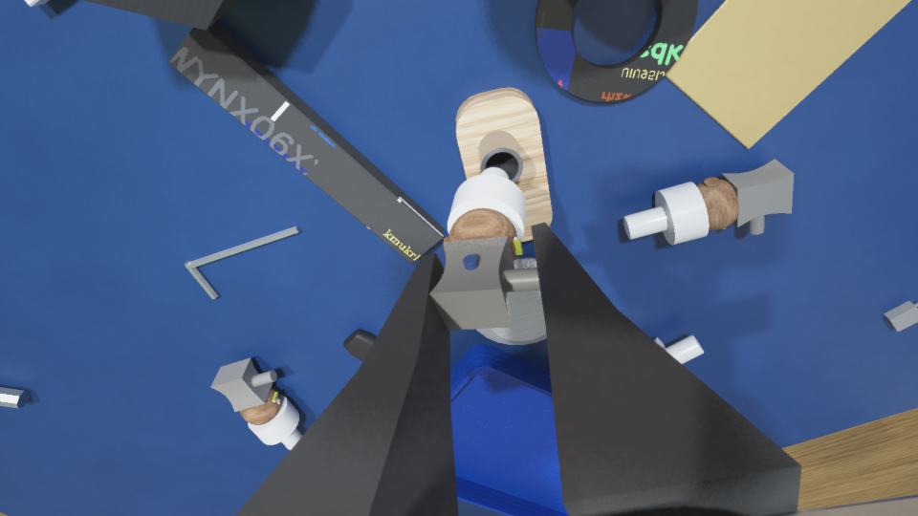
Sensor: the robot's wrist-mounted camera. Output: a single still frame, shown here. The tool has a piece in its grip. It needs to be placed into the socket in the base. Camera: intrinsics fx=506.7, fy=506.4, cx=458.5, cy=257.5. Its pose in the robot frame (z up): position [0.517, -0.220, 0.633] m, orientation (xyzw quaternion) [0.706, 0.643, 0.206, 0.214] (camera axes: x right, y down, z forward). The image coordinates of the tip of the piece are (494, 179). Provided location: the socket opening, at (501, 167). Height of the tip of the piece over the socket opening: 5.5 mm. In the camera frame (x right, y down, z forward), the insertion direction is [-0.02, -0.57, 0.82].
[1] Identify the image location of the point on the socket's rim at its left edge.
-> (485, 171)
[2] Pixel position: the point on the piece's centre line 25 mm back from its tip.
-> (486, 223)
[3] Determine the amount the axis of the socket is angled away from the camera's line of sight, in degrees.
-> 25 degrees
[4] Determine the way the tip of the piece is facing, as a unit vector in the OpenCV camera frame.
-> [0.15, -0.65, 0.74]
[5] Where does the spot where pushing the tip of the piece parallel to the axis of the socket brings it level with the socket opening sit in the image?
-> (493, 172)
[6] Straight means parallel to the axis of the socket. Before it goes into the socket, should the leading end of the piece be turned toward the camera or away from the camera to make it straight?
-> away
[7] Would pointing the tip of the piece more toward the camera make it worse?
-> Yes
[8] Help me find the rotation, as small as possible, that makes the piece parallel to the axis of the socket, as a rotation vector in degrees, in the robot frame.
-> [-10, -6, 0]
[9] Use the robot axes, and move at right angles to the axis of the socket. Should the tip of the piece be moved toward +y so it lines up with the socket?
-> yes
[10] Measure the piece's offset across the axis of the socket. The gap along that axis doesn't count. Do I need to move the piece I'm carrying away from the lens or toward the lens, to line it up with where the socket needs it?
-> I need to move it toward the lens.
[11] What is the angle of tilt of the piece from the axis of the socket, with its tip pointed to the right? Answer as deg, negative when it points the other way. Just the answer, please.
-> 11
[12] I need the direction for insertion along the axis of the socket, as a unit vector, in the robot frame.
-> [0.00, 0.00, -1.00]
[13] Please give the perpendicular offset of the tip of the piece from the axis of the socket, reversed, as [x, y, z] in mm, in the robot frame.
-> [-1.5, 3.1, 0.0]
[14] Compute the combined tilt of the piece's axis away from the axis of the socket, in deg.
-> 11 degrees
